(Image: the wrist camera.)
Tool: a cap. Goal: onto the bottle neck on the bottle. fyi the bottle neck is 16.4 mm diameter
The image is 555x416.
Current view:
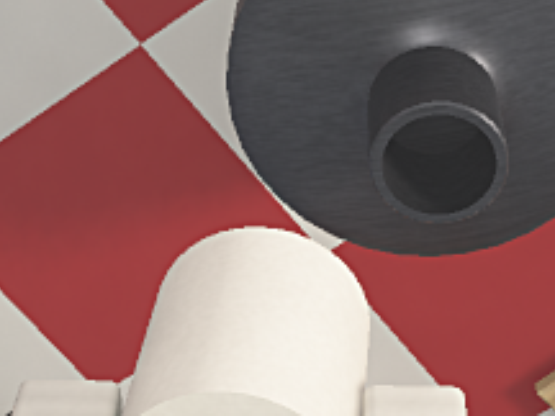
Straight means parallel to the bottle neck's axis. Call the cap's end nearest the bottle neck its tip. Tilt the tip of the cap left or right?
Left
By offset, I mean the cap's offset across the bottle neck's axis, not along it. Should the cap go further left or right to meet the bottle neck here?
right
